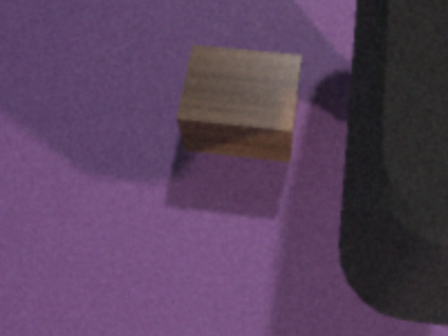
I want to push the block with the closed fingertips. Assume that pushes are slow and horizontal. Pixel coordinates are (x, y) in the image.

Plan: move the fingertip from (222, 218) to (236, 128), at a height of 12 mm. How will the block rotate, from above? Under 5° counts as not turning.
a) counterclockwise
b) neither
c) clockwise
b
